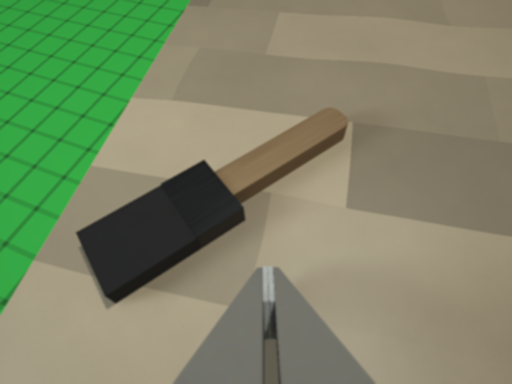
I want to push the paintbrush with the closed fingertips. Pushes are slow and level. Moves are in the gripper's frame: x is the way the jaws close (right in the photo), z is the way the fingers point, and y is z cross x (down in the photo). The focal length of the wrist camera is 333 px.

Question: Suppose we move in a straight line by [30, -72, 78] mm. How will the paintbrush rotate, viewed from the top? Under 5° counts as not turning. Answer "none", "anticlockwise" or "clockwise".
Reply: anticlockwise

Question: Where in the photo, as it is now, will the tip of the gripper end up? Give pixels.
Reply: [311, 108]
